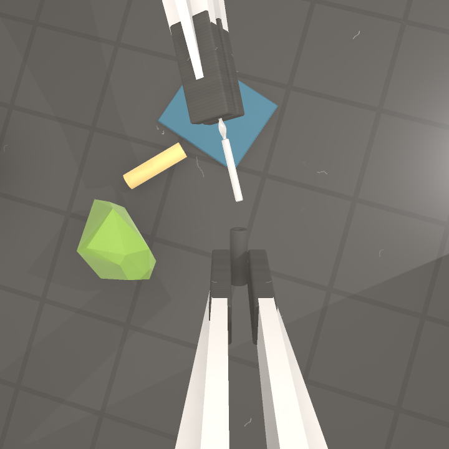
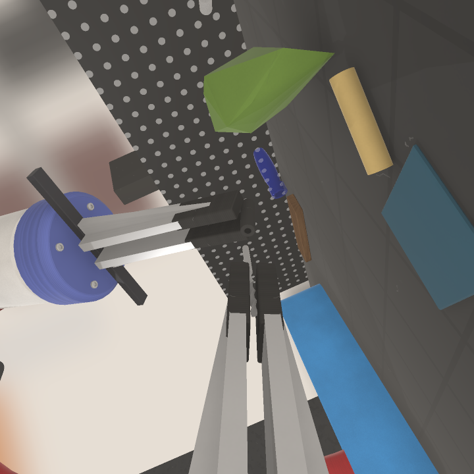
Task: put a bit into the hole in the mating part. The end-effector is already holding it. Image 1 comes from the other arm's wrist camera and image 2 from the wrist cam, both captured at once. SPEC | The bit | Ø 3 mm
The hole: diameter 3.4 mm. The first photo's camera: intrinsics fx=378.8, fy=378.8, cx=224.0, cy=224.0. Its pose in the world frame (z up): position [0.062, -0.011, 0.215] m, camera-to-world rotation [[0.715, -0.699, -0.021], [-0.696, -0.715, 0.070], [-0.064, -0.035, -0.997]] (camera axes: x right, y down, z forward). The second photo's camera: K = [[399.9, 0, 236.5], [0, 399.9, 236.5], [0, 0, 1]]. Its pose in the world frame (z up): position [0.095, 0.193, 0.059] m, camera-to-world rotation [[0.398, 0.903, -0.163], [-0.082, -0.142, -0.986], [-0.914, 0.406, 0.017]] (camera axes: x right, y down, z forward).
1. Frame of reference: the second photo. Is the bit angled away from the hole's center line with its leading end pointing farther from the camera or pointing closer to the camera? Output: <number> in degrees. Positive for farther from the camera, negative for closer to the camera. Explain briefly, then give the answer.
If it were straight, the bit would be seen about 40° from end-on
It's seen about 24° from end-on
Its rear end leans 40 - 24 = 16° closer to the camera, so its leading end points farther from the camera
So: 16

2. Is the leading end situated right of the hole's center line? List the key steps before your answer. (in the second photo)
Leading end at x=245, y=247, hole at x=247, y=231
Gap along the axis ≈ 12.1 mm
Pushed straight in, it lands at x=245, y=232
Its miss has a component of 2.2 px left
Scale that way ≈ 1.99 px/mm
Offset = 2.2 / 1.99 = 1.1 mm
So: no

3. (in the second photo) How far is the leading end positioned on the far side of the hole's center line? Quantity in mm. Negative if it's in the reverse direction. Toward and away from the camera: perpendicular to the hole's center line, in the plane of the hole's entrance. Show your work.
The second photo: leading end at x=245, y=247, hole at x=247, y=231
The first photo: leading end at x=239, y=201, hole at x=238, y=229
Let g be the gap along the axis, d the offset away from the second photo's camera, and s the offset to the right in the second photo
s ≈ -1.1 mm
In the second photo it looks 7.9 mm out along the axis: 0.62 g + 0.79 d = 7.9
In the first photo it looks 11.4 mm out along the axis: 0.97 g - 0.08 d + 0.22 s = 11.4
Solving: g = 12.0 mm, d = 0.5 mm
So: 0.5

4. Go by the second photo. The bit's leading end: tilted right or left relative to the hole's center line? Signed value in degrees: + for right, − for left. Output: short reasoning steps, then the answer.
Leading end at x=245, y=247
50 mm back along its center line: x=253, y=304
If it were straight, that would be at x=244, y=332
The difference has a component of 8.7 px right
At about 2.68 px/mm, that's 8.7 / 2.68 = 3.2 mm
Its rear end leans asin(3.2 / 50) = 4° that way, so its leading end points left
So: -4
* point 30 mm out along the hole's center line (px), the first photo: x=239, y=156
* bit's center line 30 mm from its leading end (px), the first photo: x=222, y=128
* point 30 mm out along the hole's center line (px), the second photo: x=247, y=273
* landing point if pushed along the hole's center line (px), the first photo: x=239, y=229

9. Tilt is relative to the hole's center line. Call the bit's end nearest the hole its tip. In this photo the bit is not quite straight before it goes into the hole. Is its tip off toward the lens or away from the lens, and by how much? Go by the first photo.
Toward the lens, 9°

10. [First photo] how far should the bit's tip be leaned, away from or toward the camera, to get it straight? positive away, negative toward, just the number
+9°
